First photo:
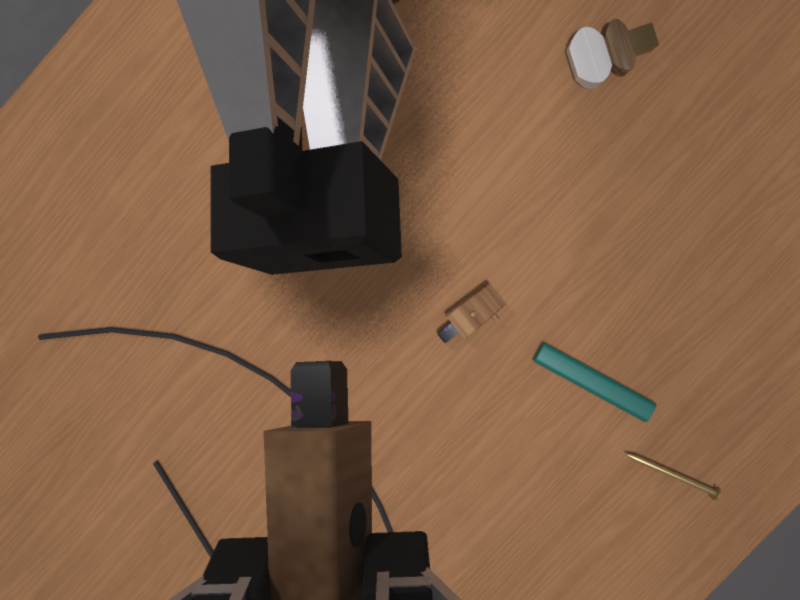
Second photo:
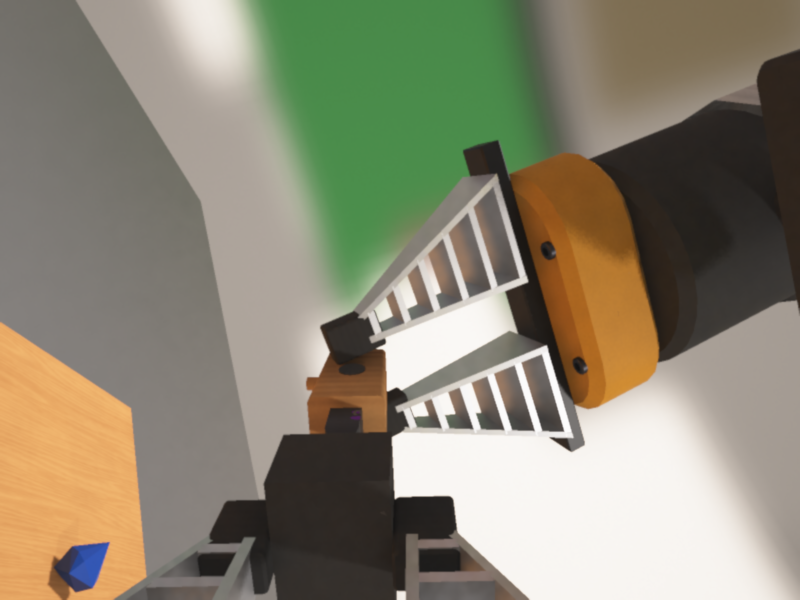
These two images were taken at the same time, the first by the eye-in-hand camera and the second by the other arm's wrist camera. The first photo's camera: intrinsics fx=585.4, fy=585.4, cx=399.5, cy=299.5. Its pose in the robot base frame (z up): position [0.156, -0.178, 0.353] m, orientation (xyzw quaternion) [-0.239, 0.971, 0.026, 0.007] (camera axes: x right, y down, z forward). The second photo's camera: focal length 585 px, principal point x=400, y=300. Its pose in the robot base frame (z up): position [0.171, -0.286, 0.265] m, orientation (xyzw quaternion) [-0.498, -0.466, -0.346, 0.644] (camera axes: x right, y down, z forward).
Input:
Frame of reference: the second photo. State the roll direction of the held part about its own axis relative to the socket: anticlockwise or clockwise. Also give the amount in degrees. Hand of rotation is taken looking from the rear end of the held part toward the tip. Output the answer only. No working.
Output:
0°
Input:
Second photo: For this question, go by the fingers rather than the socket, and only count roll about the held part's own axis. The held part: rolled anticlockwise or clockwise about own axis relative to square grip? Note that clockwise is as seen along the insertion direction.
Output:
Anticlockwise
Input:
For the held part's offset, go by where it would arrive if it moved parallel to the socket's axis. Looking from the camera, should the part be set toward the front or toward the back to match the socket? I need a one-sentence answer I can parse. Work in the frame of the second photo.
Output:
It should be set toward the front.
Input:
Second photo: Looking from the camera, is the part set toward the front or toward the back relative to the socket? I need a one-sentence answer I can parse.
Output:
It is set toward the back.
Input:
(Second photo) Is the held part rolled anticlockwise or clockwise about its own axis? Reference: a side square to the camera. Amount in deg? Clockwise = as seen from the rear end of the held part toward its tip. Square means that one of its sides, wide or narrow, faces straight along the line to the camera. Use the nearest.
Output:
Clockwise, 14°
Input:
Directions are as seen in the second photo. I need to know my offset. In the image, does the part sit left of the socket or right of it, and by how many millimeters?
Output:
Left of it, 2.8 mm
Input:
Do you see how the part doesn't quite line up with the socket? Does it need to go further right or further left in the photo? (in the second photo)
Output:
It needs to go further right.
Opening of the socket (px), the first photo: x=332, y=256
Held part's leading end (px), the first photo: x=319, y=361
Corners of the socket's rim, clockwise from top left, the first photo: x=301, y=254, x=344, y=250, x=361, y=258, x=320, y=262
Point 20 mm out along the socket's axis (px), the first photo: x=335, y=376
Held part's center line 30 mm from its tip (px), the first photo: x=322, y=541
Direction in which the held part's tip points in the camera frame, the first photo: [-0.04, -0.99, 0.12]
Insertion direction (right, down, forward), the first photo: [-0.04, -0.99, 0.13]
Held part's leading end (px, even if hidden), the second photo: x=341, y=446
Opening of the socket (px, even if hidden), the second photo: x=351, y=473
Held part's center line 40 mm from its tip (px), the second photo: x=357, y=372
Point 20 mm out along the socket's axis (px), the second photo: x=359, y=420
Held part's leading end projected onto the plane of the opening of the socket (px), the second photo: x=331, y=495
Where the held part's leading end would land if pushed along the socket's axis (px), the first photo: x=316, y=263
